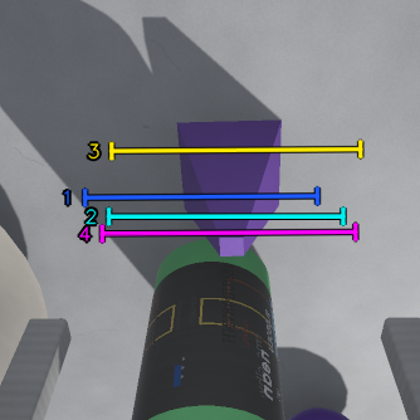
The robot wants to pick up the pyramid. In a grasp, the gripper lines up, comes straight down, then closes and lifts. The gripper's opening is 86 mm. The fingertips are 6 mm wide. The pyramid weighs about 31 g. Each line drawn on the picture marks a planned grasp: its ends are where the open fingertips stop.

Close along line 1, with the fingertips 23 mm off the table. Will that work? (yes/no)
yes
